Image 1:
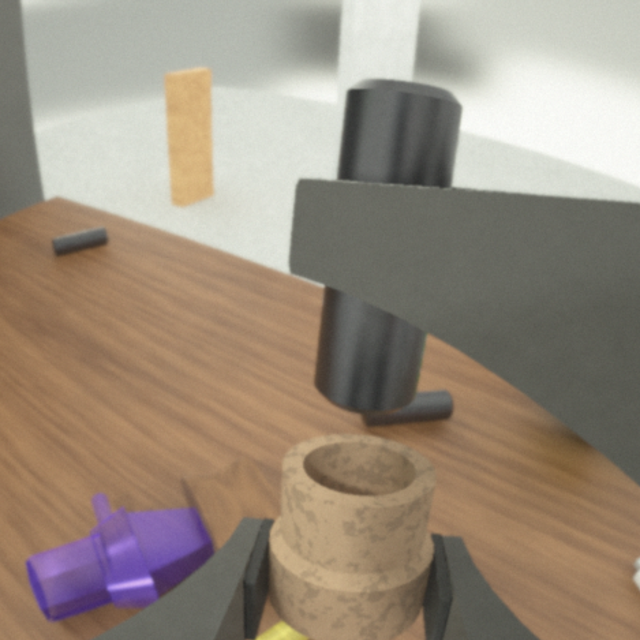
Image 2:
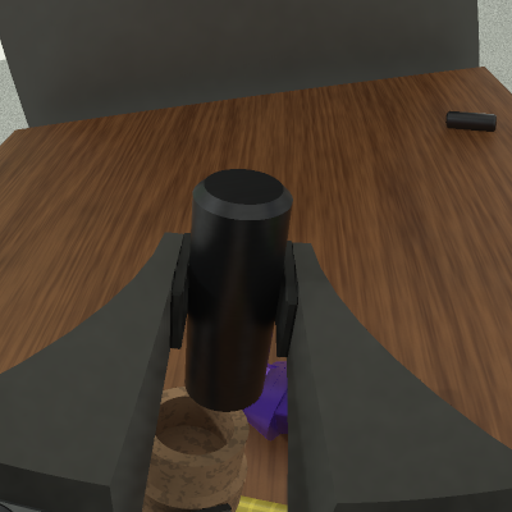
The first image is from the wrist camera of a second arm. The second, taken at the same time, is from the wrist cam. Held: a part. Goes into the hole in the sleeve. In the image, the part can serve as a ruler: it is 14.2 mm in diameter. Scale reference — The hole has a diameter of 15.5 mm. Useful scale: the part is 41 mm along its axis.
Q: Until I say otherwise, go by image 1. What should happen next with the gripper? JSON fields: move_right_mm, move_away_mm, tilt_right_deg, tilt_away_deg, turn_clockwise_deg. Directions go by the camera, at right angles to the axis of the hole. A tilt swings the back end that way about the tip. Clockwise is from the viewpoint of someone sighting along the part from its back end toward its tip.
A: {"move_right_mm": 0.4, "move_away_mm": -5.3, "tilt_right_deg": -3, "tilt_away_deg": 4, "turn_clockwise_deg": 0}
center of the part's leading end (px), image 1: x=363, y=396
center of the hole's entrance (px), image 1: x=359, y=466
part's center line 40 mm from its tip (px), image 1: x=405, y=97
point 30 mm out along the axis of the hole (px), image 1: x=380, y=241
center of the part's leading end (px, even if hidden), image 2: x=223, y=387
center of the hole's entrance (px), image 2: x=193, y=423
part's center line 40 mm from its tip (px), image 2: x=243, y=194
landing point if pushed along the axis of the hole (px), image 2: x=218, y=417
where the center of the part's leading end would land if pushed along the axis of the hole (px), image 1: x=358, y=449
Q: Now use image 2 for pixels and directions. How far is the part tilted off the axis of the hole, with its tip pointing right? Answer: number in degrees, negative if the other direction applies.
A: +2
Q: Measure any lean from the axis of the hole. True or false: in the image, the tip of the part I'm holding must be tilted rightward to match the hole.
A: False
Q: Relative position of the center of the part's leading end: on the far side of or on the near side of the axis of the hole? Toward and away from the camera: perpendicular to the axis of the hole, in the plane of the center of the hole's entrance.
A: far side
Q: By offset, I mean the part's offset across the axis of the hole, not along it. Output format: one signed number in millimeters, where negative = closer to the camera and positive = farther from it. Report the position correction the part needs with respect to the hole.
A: -3
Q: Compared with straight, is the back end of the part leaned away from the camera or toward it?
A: Toward the camera
